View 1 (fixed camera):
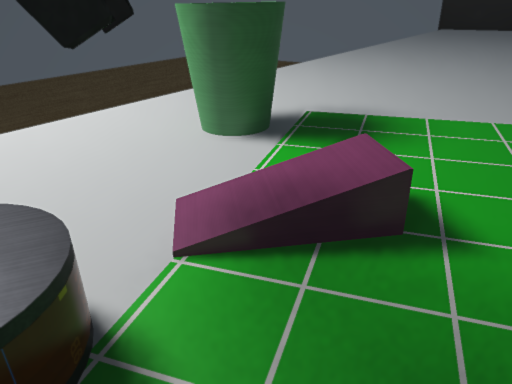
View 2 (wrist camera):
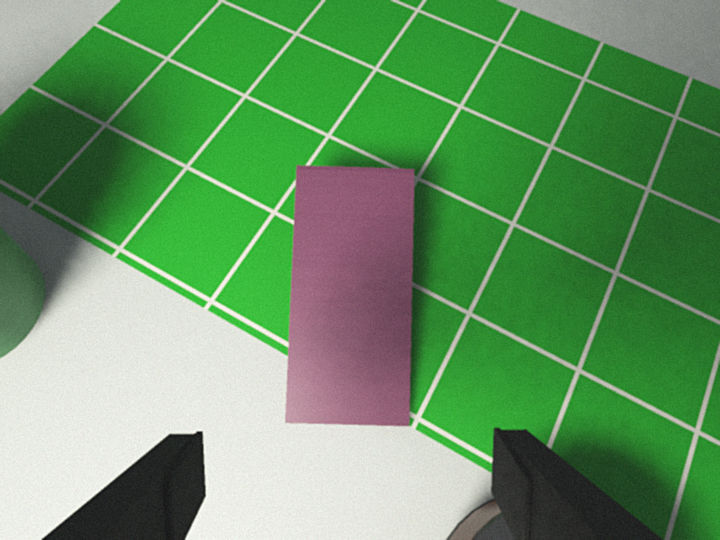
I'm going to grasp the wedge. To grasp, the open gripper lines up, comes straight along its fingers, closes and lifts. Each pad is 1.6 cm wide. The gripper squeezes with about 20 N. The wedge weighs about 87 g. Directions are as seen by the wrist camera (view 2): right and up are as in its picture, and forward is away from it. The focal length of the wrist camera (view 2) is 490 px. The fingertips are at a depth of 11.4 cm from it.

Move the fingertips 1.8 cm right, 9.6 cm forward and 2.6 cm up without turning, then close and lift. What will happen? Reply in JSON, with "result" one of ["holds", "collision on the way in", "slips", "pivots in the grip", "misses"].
{"result": "collision on the way in"}

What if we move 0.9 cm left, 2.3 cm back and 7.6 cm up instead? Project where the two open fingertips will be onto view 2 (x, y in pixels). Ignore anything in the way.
[119, 99] and [479, 100]

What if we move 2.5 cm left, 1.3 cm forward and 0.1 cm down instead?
[124, 448] and [383, 445]
